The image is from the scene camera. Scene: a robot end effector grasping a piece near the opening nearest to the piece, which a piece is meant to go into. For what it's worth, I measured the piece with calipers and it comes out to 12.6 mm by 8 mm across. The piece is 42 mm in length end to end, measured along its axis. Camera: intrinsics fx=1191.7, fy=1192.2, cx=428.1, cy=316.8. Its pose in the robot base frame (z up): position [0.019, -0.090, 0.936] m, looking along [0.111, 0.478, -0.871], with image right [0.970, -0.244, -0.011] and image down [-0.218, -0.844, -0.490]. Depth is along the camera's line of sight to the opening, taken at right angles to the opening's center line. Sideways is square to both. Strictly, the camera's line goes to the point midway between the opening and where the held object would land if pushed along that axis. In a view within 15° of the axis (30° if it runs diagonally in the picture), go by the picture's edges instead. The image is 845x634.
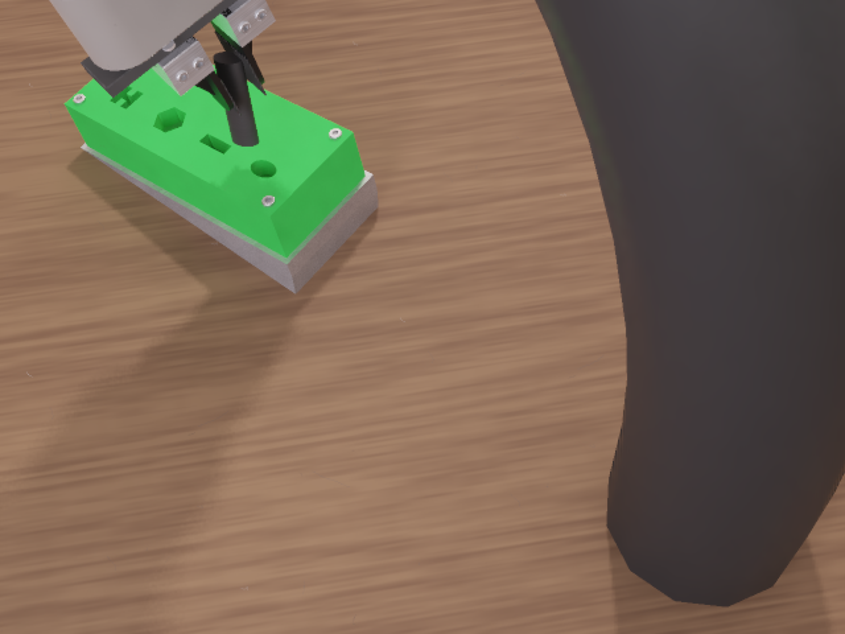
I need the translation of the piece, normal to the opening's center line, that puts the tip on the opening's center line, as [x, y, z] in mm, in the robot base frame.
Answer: [3.2, -4.4, 0.9]

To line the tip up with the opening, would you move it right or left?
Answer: Right

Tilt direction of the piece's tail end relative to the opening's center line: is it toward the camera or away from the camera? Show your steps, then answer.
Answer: If it were straight, the piece would be seen about 47° from end-on
It's seen about 52° from end-on
Its tail end leans 52 - 47 = 5° away from the camera, so its tip points toward the camera
Answer: Away

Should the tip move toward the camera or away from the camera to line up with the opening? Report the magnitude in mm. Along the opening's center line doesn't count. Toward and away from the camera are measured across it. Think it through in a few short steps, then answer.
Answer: Tip at (245,140), opening at (263,168)
Gap along the axis ≈ 14.6 mm
Pushed straight in, it lands at (254,163)
Its miss has a component of 7.8 px away from the camera
Scale that way ≈ 1.63 px/mm
Offset = 7.8 / 1.63 = 4.8 mm
Answer: Toward, 4.8 mm

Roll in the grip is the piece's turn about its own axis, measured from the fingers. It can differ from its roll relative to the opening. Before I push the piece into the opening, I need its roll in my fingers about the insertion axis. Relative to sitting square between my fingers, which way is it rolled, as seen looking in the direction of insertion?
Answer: Counterclockwise

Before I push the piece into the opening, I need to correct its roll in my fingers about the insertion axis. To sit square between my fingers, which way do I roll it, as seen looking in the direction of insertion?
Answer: Clockwise

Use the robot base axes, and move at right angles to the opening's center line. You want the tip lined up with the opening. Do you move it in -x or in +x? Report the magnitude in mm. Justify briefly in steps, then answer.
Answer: Move right ≈ 2.7 mm, along [0.99, 0.12, 0.09]
Move away from the camera ≈ -4.8 mm, along [-0.10, 0.98, -0.15]
x: 2.7 × 0.99 + -4.8 × -0.1 = 3.2 mm
Answer: +x, 3.2 mm

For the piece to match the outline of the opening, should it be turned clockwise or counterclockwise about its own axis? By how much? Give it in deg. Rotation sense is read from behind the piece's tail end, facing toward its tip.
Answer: Clockwise, 18°

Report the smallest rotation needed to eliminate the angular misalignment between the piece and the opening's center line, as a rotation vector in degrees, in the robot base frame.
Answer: [6, -7, 1]

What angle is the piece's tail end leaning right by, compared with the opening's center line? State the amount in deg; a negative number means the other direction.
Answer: 7

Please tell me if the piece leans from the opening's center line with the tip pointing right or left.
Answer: Left
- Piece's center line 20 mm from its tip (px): (237,102)
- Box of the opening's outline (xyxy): [250, 160, 276, 177]
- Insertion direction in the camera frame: [0.15, 0.57, 0.81]
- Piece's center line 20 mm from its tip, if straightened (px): (232,107)
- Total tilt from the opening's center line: 9°
